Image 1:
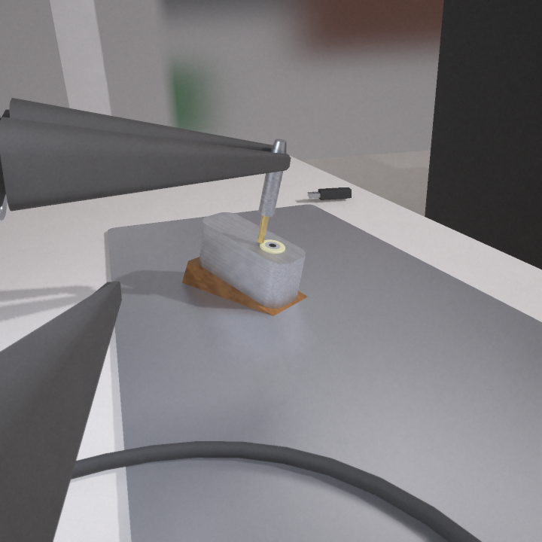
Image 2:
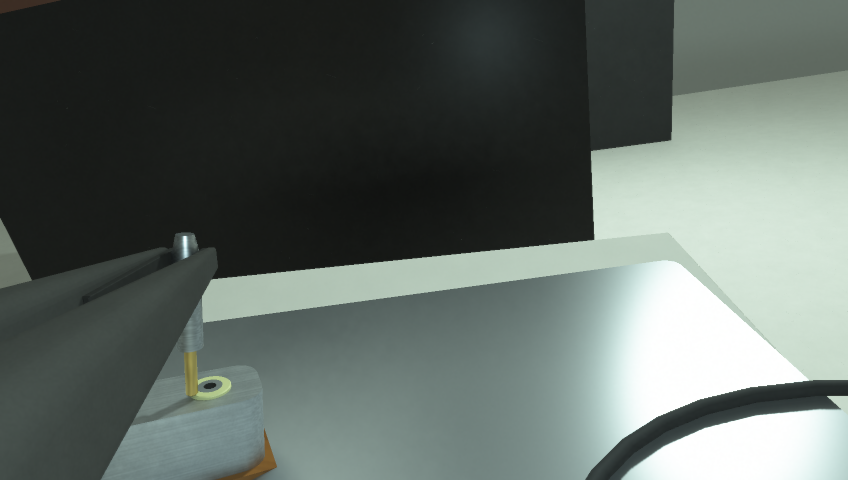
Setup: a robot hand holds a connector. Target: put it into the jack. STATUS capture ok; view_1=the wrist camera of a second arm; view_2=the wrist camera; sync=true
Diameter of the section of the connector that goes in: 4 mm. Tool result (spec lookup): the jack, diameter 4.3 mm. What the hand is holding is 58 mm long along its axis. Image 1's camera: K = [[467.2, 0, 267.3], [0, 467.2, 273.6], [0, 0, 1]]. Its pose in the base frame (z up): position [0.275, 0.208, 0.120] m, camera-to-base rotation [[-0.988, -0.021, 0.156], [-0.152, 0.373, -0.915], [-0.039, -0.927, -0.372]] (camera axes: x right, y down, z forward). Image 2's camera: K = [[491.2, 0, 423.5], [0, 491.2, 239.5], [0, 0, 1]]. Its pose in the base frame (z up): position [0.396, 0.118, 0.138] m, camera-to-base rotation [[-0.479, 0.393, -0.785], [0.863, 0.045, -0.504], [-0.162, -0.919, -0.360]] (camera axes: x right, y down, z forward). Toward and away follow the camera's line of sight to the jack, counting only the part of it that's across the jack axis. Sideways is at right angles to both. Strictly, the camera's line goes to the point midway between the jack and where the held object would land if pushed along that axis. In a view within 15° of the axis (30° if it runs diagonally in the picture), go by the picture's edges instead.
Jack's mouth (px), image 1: [272, 245]
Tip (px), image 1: [260, 242]
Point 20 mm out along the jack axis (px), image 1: [278, 212]
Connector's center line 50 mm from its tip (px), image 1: [277, 155]
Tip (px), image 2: [192, 394]
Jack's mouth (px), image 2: [209, 385]
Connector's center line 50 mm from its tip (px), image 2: [185, 257]
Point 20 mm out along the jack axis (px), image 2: [206, 335]
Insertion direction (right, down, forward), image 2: [-0.05, 0.97, 0.26]
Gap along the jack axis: 0.2 mm
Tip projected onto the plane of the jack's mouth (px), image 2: [192, 394]
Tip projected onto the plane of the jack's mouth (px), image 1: [260, 242]
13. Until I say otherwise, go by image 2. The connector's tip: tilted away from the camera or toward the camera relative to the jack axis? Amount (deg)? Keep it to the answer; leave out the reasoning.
Toward, 2 degrees
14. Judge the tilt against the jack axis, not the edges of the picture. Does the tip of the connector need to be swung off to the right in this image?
Yes.
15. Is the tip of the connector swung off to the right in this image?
No.
